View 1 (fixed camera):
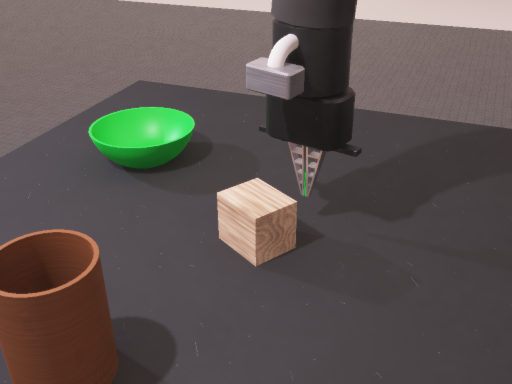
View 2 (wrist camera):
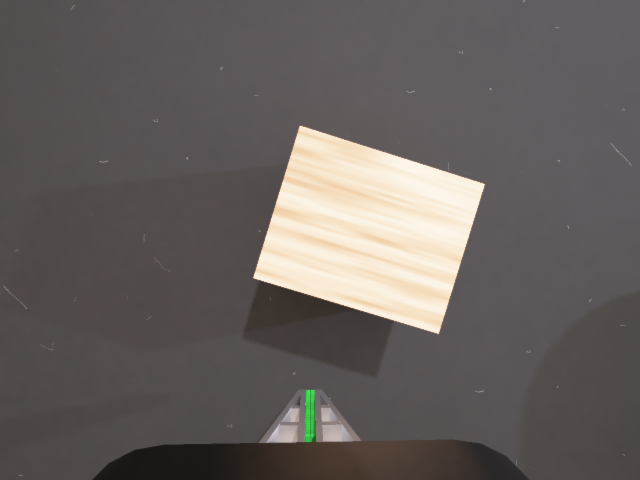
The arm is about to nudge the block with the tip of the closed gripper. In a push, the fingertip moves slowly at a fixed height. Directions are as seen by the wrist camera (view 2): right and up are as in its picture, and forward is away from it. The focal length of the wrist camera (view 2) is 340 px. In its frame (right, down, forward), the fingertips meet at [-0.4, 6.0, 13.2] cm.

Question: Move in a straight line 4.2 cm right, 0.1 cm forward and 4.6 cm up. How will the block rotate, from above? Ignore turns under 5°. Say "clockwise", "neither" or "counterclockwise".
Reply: counterclockwise
